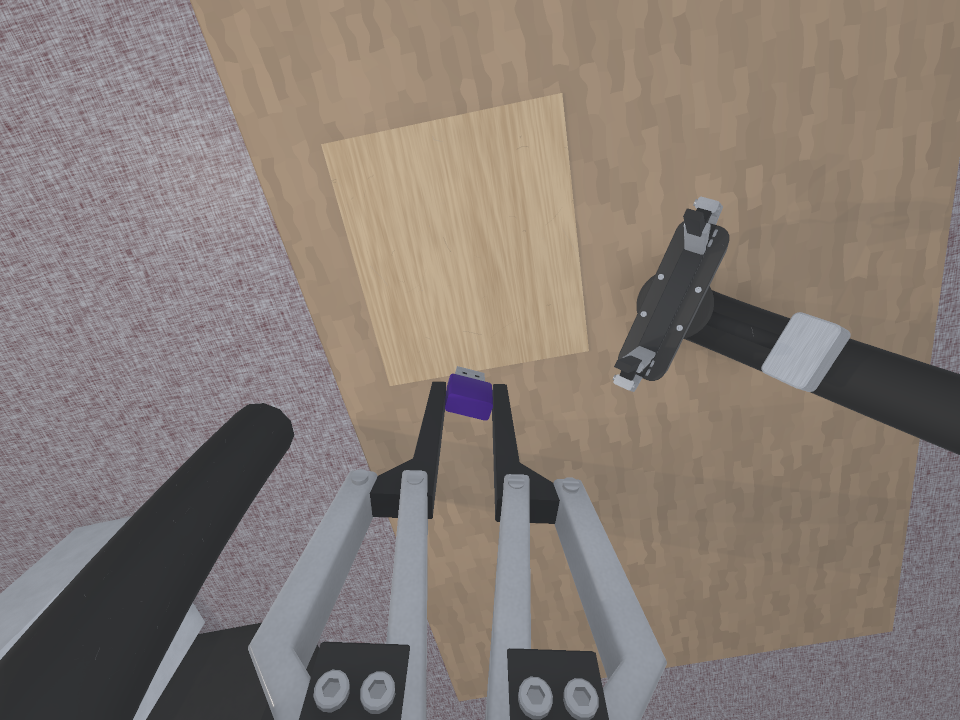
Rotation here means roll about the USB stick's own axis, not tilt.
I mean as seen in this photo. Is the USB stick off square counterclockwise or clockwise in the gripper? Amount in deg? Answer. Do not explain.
13° clockwise
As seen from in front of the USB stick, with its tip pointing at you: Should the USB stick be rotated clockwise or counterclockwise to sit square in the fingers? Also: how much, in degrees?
13° clockwise
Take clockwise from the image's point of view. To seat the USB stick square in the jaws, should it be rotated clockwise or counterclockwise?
counterclockwise
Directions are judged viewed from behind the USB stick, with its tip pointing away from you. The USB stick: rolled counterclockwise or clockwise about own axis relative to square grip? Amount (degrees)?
13° clockwise
